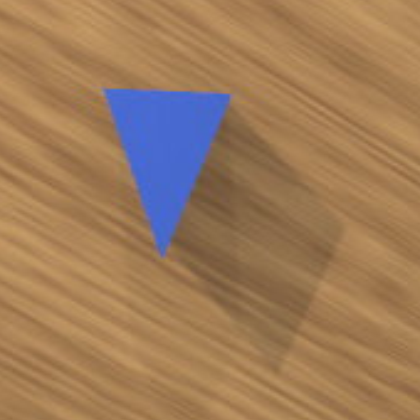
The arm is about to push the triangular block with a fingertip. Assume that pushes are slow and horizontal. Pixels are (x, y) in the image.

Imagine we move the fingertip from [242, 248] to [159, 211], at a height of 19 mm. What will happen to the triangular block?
It slides, and turns clockwise by about 35° (seen from above).
